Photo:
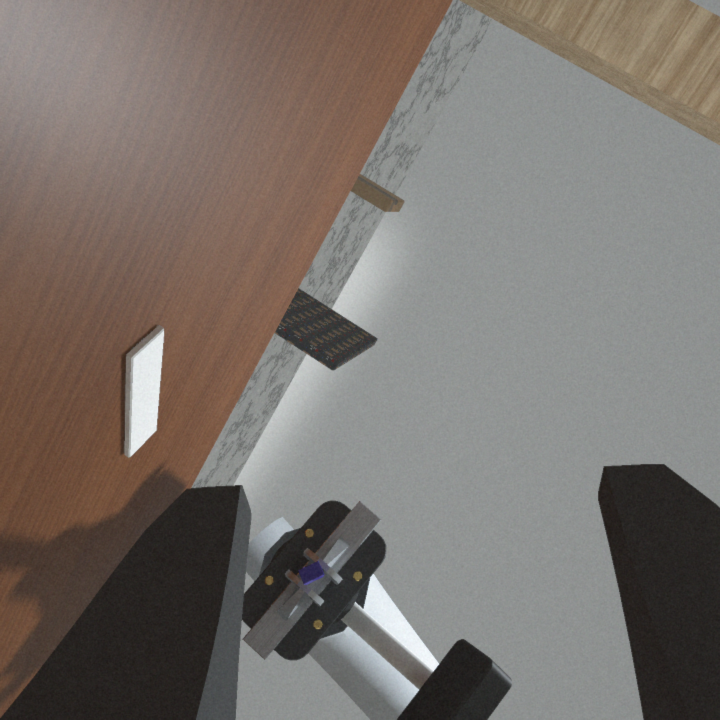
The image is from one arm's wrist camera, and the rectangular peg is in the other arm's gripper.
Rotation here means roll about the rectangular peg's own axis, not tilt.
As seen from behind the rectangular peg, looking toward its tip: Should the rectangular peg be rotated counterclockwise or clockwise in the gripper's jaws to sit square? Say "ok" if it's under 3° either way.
Clockwise
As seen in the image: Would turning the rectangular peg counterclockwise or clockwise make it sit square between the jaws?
Counterclockwise
